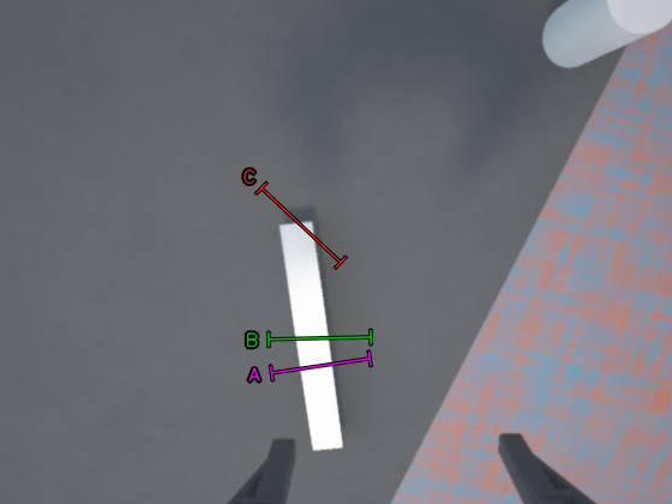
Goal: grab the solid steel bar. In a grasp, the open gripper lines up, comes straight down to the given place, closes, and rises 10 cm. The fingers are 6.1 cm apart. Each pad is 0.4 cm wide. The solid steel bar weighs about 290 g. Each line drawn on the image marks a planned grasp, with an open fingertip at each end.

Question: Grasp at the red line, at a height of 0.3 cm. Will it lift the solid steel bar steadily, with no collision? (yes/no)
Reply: no
